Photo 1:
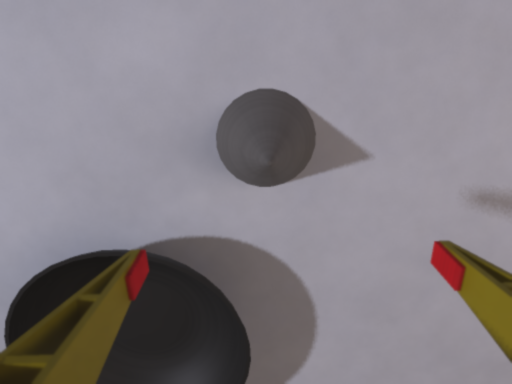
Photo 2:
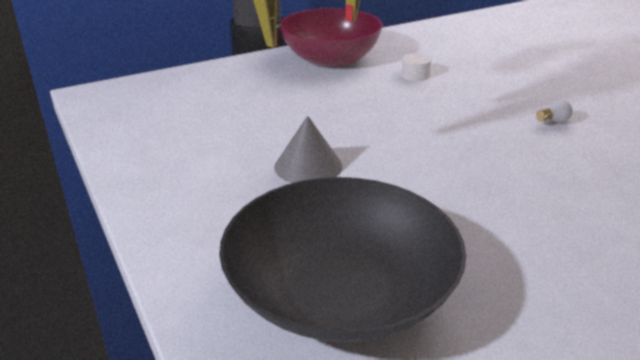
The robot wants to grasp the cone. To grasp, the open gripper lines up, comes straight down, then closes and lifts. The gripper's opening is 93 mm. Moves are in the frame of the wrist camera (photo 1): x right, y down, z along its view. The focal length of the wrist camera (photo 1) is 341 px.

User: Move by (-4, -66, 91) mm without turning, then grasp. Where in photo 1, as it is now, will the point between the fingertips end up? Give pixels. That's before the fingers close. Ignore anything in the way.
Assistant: (267, 115)

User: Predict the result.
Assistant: The fingers miss it, and close on air.
